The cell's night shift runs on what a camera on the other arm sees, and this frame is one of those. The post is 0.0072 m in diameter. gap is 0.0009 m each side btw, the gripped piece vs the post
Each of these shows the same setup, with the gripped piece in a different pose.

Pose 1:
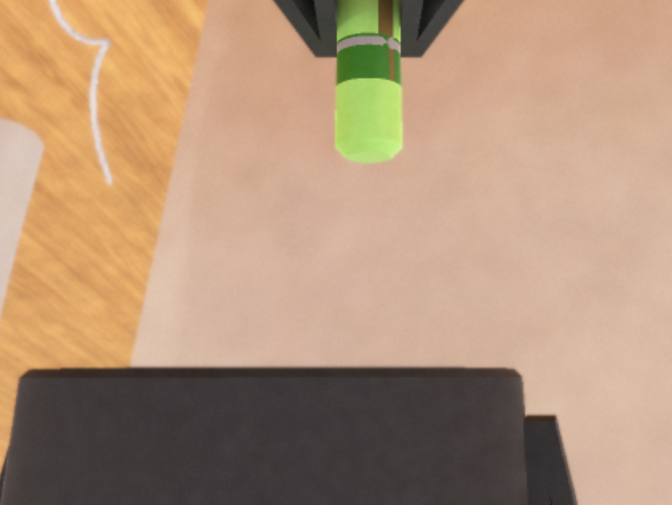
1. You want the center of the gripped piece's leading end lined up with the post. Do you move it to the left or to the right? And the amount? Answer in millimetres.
9.2 mm right
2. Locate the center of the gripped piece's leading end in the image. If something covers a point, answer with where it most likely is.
(277,369)
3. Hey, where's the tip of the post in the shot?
(368,157)

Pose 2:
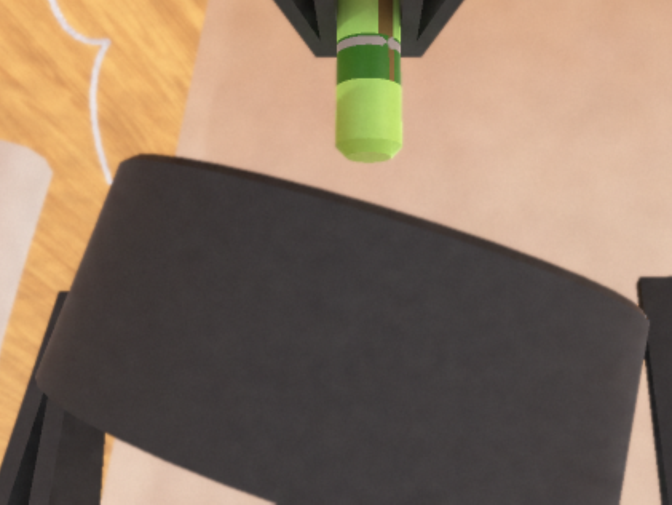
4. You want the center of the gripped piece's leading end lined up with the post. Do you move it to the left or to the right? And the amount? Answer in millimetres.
0.9 mm left
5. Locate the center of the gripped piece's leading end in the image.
(378,240)
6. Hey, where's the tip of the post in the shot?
(368,157)

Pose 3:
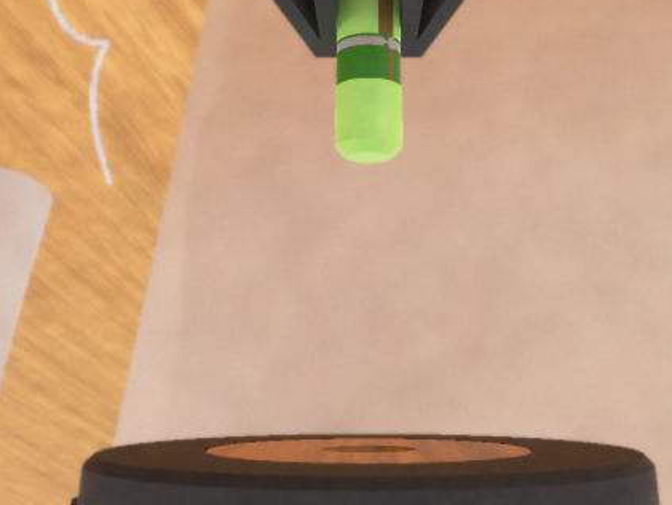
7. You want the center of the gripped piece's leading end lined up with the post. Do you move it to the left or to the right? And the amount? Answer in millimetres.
0.0 mm
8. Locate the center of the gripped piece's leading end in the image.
(368,448)
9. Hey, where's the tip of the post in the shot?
(368,157)

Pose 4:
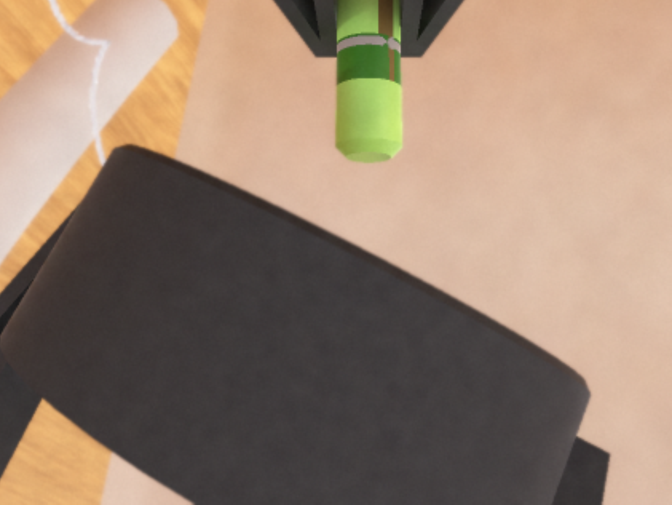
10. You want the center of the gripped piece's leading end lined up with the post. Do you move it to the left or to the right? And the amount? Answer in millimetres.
2.2 mm right
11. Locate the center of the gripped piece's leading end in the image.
(346,263)
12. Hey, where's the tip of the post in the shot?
(368,157)

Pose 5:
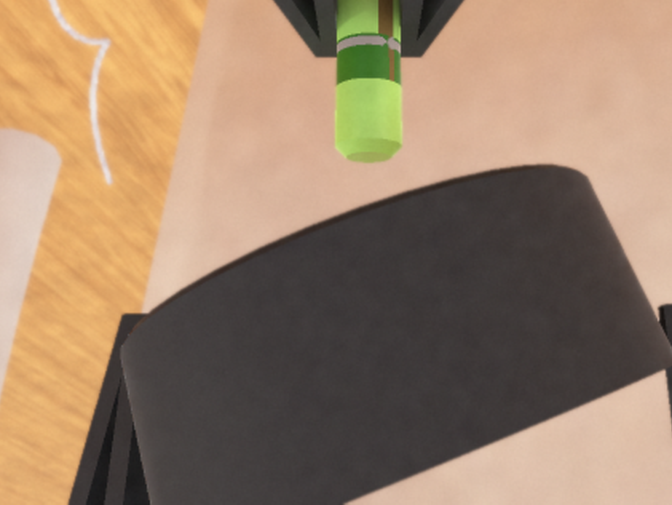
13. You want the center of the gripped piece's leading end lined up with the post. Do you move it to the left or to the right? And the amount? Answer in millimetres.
0.6 mm right
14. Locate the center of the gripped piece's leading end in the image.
(362,269)
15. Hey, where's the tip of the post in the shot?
(368,157)
